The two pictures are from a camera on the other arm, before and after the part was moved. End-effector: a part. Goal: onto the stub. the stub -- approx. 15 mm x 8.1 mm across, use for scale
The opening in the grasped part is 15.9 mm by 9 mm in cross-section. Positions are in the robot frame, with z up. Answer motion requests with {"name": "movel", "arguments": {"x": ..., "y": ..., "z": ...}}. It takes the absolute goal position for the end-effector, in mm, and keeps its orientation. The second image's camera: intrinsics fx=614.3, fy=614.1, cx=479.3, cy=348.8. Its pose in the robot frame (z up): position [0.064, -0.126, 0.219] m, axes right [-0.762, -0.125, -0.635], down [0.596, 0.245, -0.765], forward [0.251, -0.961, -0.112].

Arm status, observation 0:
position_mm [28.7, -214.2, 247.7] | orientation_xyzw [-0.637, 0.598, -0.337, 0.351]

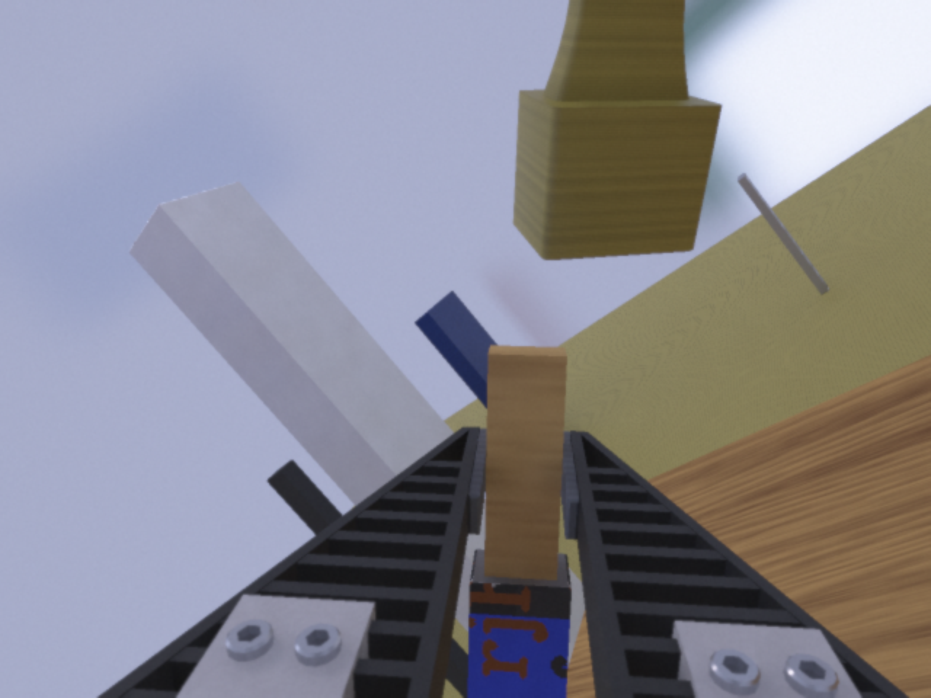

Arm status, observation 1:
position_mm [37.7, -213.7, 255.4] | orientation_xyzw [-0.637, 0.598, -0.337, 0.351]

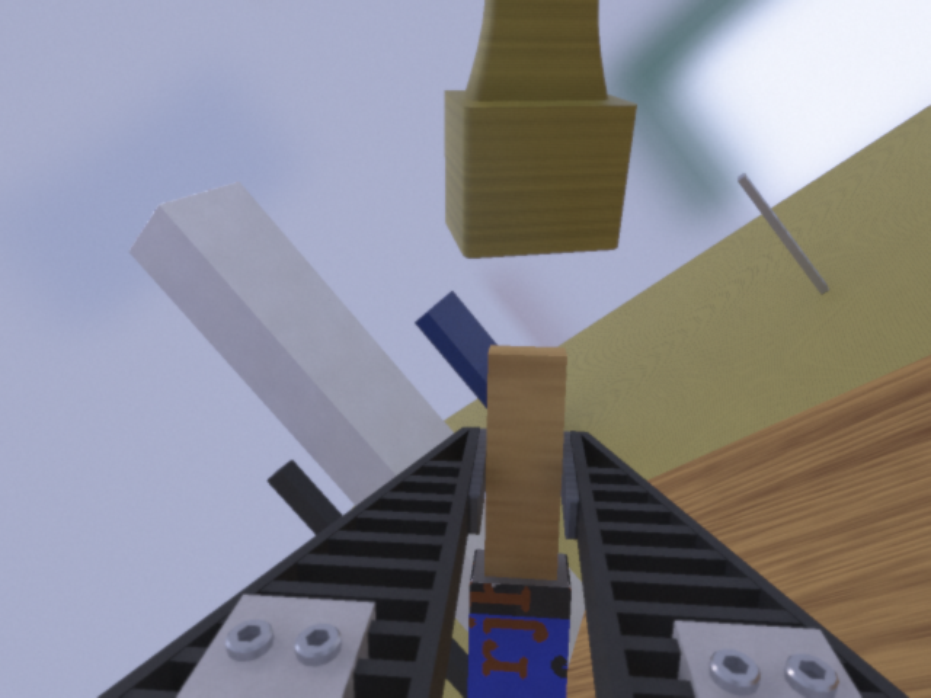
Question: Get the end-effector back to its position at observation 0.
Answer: {"name": "movel", "arguments": {"x": 28.7, "y": -214.2, "z": 247.7}}
